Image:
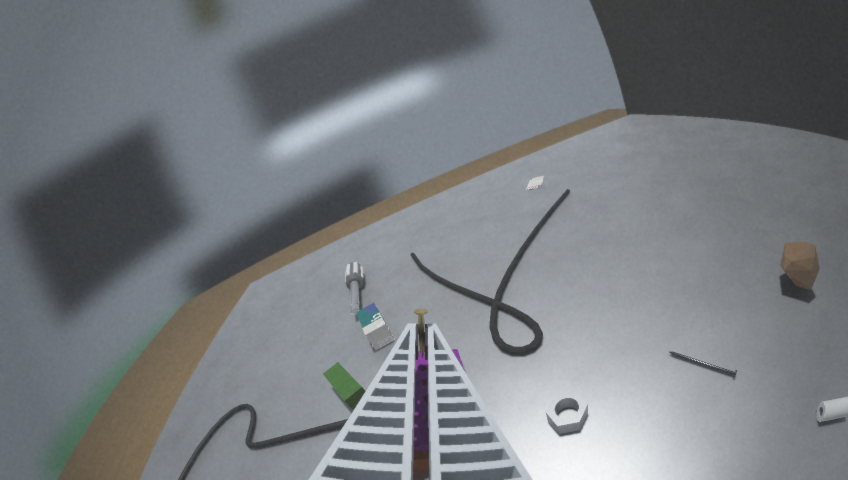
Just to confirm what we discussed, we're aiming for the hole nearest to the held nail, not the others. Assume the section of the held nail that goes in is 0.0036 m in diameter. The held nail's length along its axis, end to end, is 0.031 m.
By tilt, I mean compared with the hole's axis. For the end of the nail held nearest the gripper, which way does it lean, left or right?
left
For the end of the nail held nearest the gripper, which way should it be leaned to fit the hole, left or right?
right
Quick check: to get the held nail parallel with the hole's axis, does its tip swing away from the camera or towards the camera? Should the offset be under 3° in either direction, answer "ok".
Away
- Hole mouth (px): (422, 367)
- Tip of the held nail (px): (422, 357)
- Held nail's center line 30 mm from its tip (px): (420, 312)
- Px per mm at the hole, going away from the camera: 1.1
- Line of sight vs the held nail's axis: 60°
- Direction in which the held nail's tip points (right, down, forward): [0.03, 0.99, 0.15]
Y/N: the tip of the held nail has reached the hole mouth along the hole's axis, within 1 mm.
No
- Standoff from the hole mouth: 9.4 mm
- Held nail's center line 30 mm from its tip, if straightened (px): (424, 317)
